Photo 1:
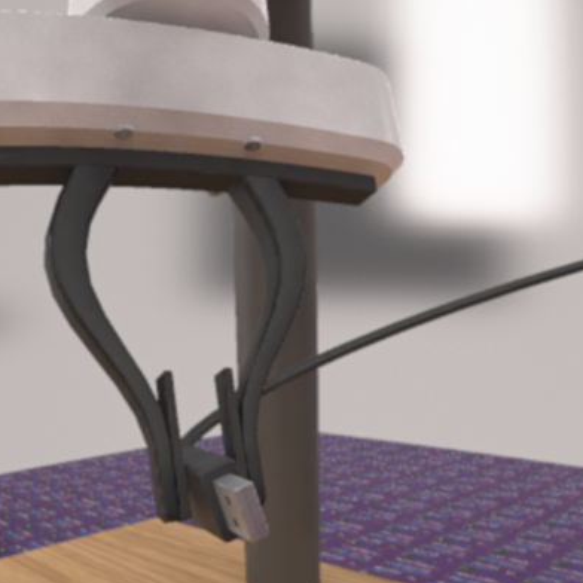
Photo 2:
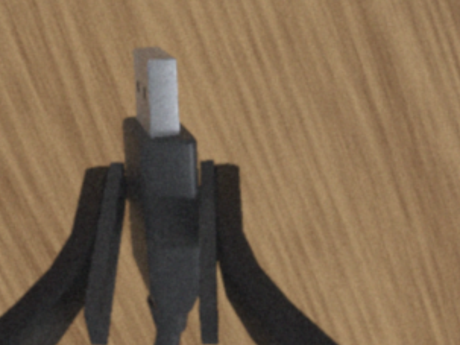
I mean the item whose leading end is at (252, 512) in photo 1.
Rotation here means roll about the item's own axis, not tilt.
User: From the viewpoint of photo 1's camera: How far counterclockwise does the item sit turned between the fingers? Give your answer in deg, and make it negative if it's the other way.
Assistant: 17

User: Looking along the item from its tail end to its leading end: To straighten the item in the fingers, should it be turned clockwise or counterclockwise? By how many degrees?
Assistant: 17° counterclockwise

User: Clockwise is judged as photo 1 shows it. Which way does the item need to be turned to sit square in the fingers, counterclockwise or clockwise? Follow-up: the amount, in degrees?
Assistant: 17° clockwise

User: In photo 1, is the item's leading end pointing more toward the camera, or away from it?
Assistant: Toward
